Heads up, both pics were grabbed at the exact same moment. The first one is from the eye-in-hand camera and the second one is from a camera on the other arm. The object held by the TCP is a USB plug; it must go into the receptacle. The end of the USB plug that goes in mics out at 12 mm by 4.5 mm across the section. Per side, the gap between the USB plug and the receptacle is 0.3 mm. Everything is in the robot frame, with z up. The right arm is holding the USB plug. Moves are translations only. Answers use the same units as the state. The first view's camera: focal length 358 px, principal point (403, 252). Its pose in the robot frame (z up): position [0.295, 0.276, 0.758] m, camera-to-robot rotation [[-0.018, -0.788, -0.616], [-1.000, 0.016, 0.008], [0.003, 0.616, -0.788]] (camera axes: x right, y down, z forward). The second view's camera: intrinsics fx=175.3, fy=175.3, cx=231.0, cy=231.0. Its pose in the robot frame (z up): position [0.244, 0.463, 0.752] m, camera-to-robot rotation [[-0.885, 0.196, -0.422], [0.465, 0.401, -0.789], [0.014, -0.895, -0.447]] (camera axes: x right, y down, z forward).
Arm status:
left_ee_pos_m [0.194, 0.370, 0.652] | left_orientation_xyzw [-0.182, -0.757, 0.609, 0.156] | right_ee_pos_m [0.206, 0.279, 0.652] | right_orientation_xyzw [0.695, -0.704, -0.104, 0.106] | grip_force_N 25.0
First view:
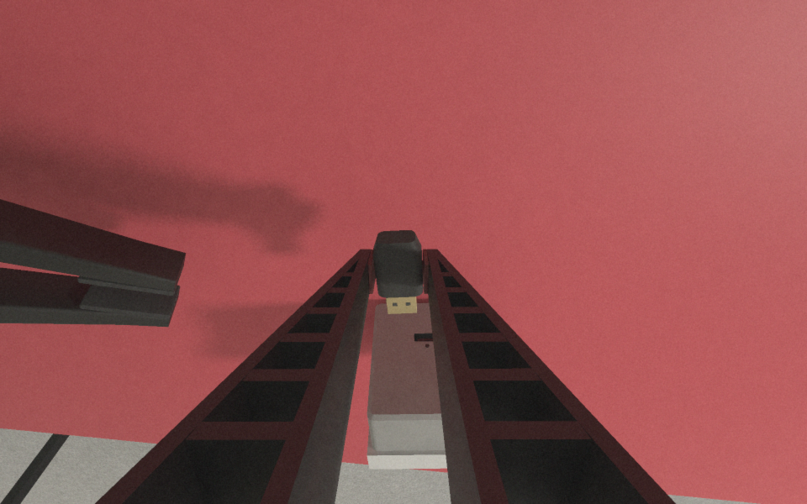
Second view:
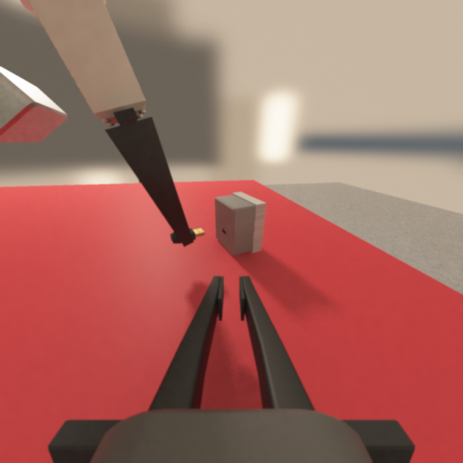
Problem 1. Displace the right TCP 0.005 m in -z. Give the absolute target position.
[0.206, 0.279, 0.647]

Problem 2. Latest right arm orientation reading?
[0.695, -0.704, -0.104, 0.106]
